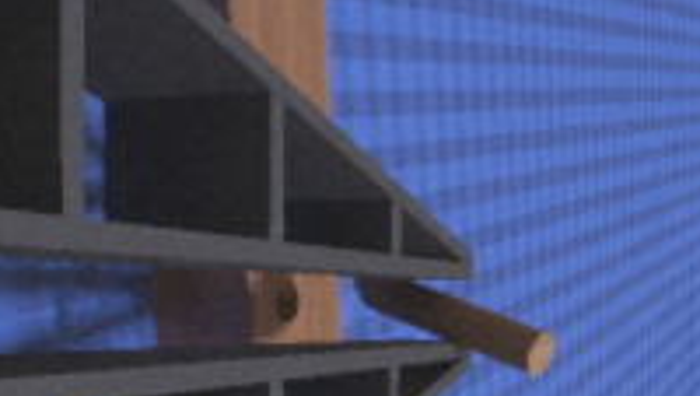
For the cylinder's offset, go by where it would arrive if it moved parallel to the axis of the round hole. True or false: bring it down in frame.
True

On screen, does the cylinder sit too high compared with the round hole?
Yes

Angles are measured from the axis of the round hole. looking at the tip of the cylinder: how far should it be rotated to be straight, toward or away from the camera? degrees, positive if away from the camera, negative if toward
-11.1°

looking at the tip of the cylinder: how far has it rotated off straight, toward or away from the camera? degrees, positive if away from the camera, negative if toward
+11.1°

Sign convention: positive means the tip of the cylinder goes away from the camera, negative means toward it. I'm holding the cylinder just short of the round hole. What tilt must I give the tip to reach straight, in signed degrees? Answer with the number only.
-11.1

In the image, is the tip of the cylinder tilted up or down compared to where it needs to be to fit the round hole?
up
